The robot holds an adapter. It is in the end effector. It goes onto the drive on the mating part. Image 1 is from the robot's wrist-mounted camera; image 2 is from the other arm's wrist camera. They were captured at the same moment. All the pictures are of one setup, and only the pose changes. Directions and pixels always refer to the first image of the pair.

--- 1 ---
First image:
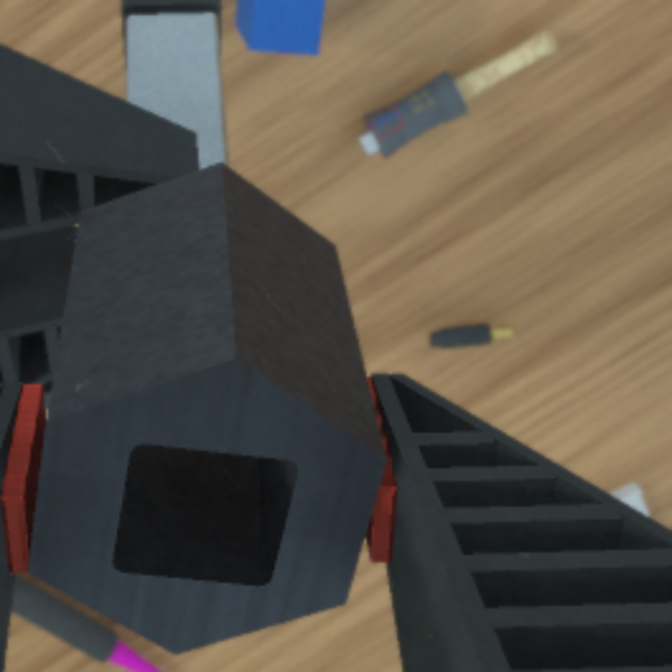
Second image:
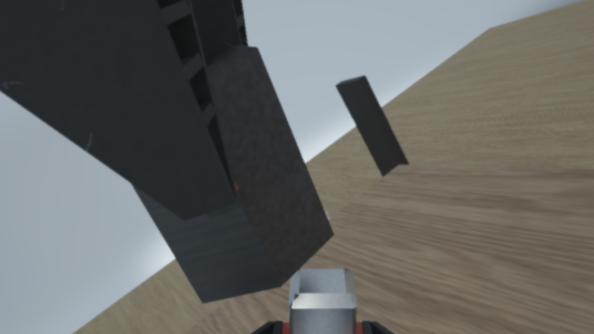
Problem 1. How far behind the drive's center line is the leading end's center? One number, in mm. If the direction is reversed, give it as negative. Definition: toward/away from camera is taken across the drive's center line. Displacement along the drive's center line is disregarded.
-11.8
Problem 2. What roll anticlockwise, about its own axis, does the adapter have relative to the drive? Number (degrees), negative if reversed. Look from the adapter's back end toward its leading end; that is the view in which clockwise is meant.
-9.8
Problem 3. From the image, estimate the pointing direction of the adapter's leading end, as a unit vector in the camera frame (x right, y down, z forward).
[-0.03, -0.45, 0.89]
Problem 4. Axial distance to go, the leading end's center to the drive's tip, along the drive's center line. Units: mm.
5.2 mm

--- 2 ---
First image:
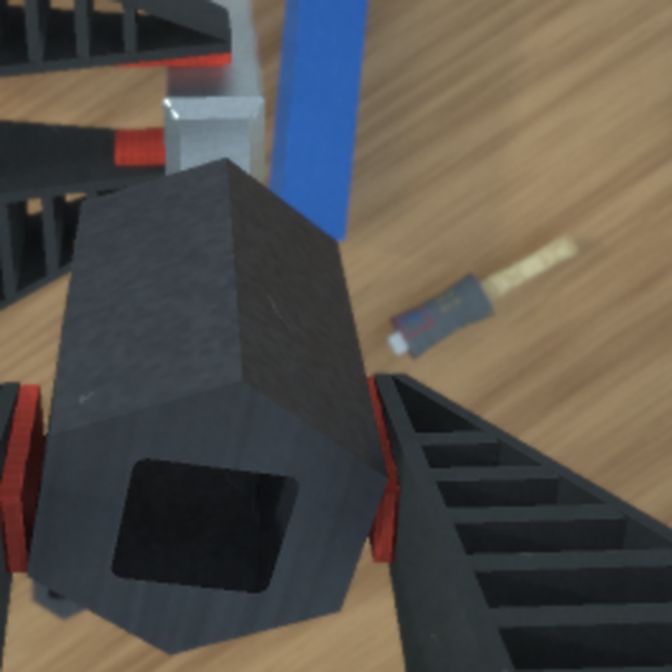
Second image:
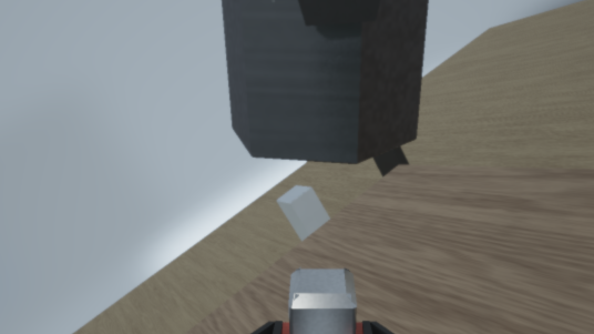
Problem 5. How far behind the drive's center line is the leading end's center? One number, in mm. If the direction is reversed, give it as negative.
-0.2
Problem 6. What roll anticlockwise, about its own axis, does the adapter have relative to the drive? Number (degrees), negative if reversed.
-11.6
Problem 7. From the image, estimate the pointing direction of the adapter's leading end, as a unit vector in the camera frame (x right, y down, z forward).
[-0.03, -0.51, 0.86]
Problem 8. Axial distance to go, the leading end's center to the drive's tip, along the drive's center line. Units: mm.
29.4 mm

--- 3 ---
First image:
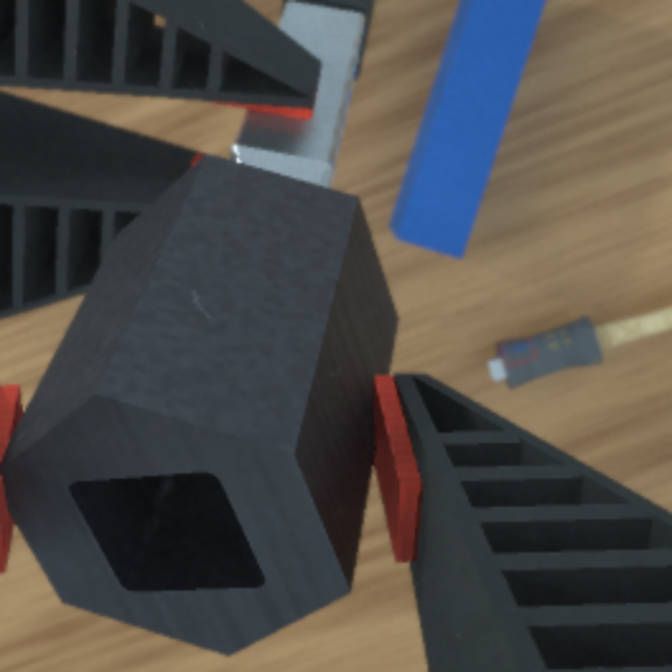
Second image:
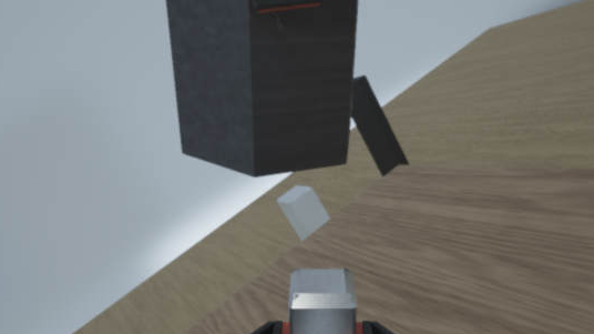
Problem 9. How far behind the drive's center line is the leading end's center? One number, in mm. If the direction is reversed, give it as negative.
-8.8
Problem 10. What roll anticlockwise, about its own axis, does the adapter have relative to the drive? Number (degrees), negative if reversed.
+25.0
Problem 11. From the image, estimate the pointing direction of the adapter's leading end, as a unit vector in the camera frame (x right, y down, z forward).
[0.23, -0.55, 0.80]
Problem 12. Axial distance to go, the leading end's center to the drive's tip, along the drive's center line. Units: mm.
26.7 mm
